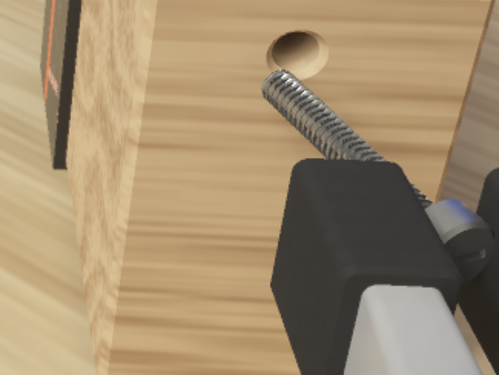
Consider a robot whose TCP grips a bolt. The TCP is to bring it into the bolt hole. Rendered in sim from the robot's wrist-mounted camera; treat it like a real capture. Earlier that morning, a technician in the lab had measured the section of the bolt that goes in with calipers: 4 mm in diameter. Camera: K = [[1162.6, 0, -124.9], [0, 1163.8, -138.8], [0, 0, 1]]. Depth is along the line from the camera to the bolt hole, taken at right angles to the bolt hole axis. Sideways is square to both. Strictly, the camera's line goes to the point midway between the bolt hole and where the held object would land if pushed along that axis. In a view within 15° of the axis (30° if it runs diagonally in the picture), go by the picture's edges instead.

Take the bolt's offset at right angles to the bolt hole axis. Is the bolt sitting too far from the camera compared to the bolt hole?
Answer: Yes

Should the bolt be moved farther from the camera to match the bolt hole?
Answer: No

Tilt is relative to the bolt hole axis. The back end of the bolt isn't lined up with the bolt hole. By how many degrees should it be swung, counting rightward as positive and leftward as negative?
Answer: -18.4°

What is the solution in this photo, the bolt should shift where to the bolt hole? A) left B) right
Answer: B

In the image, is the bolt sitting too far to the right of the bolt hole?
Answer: No

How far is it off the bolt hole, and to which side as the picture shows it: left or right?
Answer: 3.2 mm to the left
